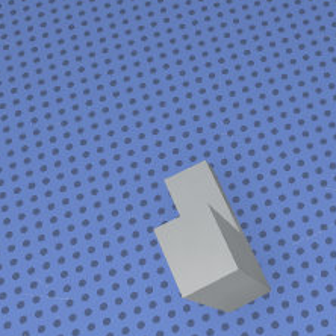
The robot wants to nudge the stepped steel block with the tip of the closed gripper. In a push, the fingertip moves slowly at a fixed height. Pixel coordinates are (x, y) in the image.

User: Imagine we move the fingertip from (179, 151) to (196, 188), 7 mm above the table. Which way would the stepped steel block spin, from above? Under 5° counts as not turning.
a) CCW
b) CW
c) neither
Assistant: c

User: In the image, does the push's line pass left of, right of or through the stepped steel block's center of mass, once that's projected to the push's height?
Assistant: Through it

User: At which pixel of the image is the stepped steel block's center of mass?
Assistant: (216, 250)
